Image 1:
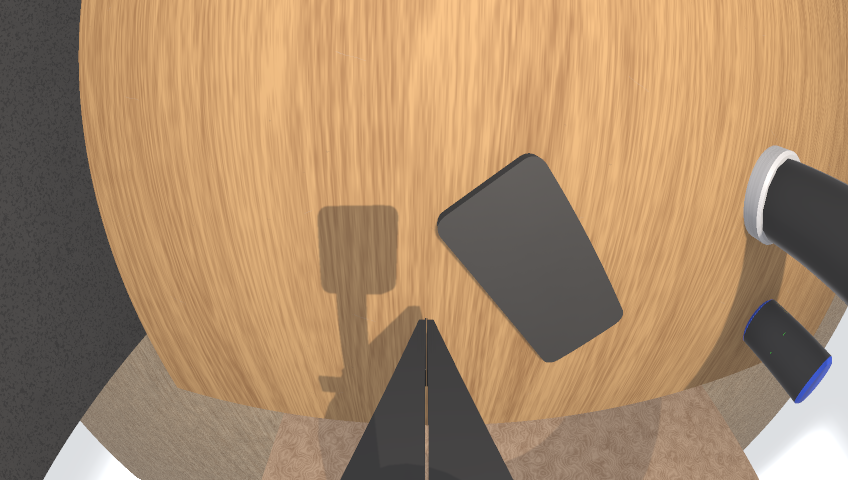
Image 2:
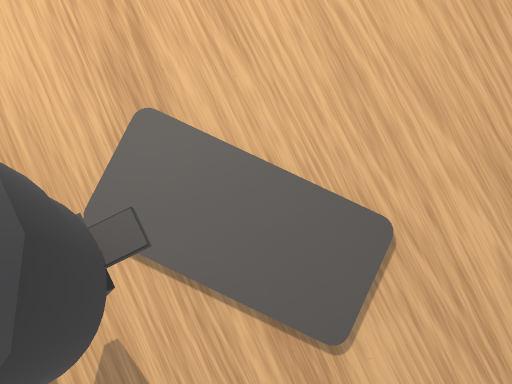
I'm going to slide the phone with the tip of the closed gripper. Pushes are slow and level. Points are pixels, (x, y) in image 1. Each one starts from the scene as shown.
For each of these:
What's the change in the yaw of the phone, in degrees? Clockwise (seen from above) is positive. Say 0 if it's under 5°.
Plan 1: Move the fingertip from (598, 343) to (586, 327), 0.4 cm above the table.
0
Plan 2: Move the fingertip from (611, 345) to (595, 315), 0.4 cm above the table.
0
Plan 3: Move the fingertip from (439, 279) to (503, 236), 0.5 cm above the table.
20
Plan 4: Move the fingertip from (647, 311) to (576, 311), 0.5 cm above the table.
11
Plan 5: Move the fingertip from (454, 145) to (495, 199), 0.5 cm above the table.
0
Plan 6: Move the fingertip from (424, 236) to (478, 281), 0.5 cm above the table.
0
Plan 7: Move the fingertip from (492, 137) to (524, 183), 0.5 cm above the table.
0
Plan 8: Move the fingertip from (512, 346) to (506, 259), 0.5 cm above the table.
13
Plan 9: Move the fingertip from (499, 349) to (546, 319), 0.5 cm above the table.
-15
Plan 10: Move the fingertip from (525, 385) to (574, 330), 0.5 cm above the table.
-15
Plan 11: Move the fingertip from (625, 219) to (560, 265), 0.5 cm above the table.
0
